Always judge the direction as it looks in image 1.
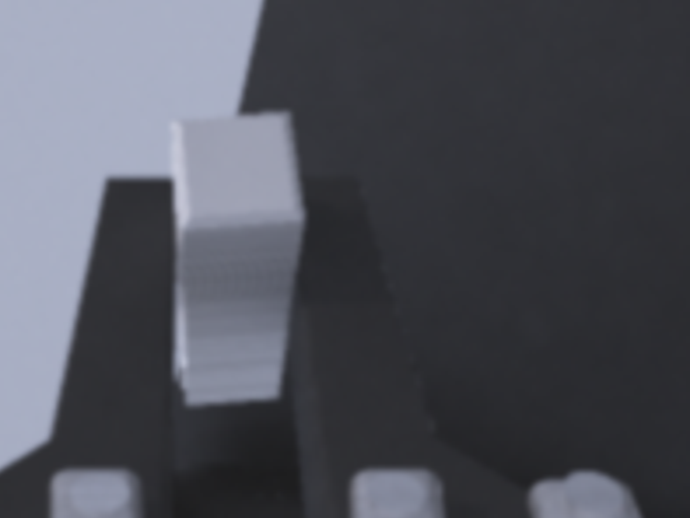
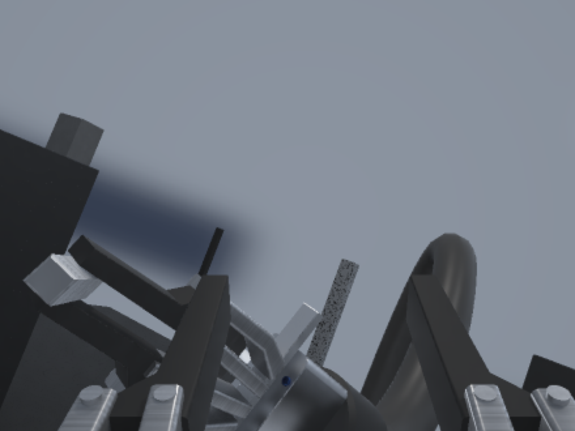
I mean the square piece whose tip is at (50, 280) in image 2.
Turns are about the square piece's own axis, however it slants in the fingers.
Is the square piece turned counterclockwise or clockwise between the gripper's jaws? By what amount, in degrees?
4.9° counterclockwise

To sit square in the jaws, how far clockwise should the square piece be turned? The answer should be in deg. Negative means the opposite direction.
4.9
